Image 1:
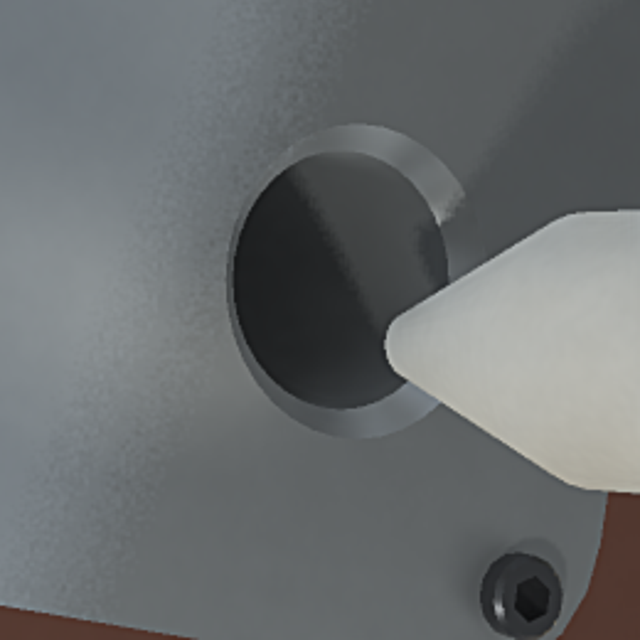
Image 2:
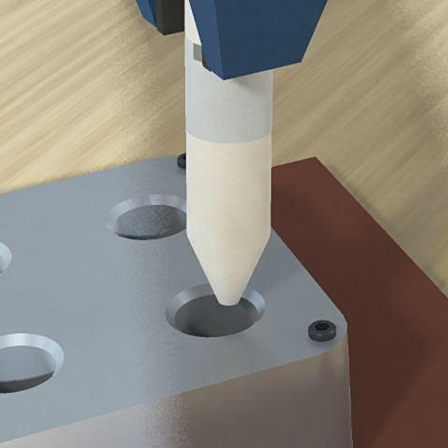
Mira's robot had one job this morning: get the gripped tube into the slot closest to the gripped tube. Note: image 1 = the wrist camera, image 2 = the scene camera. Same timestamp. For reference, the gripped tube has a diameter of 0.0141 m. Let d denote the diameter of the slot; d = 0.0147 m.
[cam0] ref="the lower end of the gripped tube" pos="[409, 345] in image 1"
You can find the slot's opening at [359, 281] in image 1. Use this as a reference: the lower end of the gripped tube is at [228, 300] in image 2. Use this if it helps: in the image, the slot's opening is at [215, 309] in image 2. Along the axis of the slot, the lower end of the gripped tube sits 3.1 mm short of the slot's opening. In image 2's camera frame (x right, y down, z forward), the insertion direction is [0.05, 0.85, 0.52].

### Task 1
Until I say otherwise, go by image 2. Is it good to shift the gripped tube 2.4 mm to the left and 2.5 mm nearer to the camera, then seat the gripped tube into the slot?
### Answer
Not yet. That move goes the wrong way. Swing the gripped tube's rear end 5 degrees to the left and 6 degrees nearer to the camera, pivoting on its tip. Move the gripped tube 2.4 mm to the left and 2.5 mm further from the camera. Then push it straight in.
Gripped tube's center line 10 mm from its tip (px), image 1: [553, 349]
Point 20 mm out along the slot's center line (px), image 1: [618, 302]
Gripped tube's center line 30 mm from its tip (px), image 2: [228, 138]
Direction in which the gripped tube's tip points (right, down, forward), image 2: [-0.02, 0.90, 0.43]
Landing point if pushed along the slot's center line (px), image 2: [229, 315]
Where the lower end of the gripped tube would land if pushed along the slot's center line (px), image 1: [373, 341]
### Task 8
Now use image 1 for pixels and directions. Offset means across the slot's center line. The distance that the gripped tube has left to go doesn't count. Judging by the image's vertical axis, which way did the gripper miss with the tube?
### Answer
Down
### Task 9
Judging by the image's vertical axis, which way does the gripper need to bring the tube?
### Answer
Up
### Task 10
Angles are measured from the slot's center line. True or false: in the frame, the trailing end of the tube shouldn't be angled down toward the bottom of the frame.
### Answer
False
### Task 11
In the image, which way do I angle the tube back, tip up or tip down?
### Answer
Tip up
